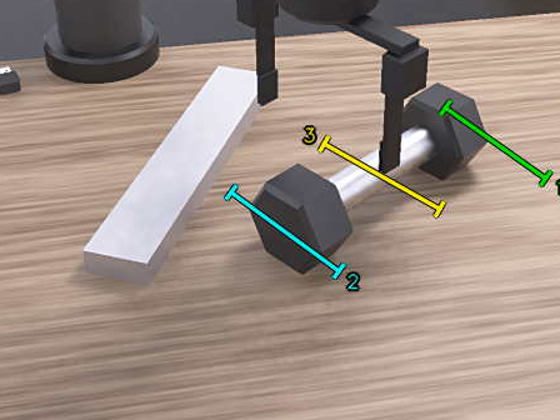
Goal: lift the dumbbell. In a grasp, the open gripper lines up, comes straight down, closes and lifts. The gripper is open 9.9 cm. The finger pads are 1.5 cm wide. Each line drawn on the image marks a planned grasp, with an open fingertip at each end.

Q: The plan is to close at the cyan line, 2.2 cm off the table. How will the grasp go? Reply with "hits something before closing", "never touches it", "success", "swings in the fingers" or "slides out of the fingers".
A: swings in the fingers
